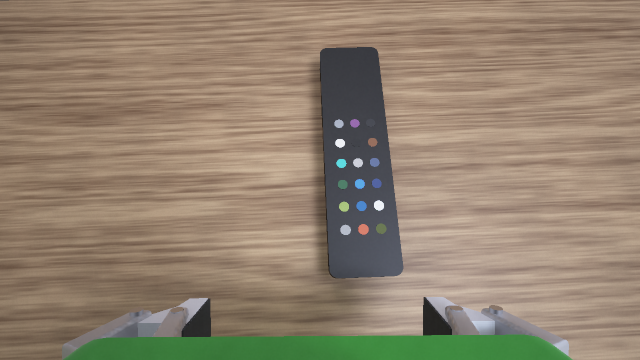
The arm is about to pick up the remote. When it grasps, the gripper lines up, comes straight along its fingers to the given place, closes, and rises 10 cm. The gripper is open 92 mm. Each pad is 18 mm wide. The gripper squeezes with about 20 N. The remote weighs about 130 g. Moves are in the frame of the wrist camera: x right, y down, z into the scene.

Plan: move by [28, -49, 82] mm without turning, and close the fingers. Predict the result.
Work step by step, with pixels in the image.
Open fingertips: [292, 196] and [423, 195]
Their height above the table: 17 mm
Way in: clear.
The fingers overlap it by 6 mm from their tips.
Width at the pads: 47 mm
Once gripped, the pads press on it head-on.
Weight: about 130 g
Center of mass: [355, 152]
The pads can hold that.
Answer: It's held firmly, and lifts cleanly.

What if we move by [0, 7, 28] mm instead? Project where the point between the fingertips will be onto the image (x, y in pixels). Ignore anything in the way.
[317, 308]

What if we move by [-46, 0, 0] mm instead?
[211, 318]
